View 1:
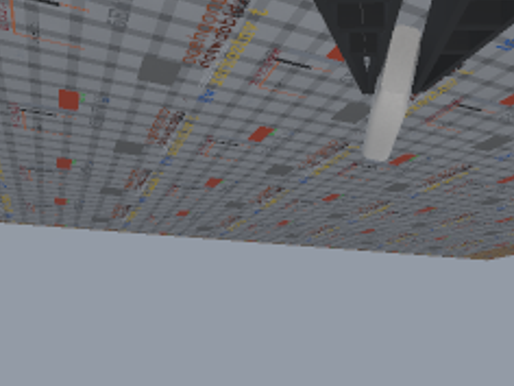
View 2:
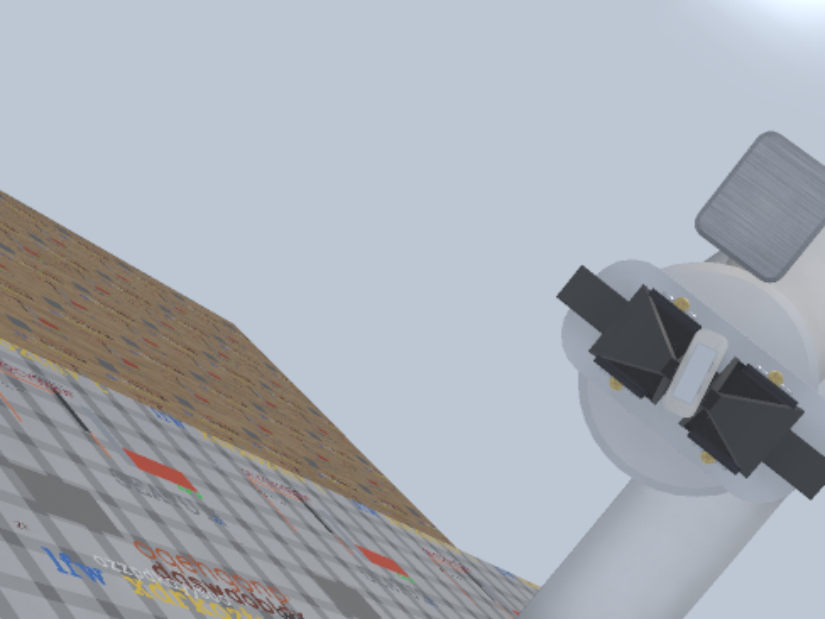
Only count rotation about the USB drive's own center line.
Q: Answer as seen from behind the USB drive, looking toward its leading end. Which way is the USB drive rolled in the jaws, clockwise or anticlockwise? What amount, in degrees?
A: 14° clockwise

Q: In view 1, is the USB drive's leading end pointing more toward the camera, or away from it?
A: away

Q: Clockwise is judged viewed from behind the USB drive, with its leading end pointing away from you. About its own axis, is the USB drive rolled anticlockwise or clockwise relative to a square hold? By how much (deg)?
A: 14° clockwise
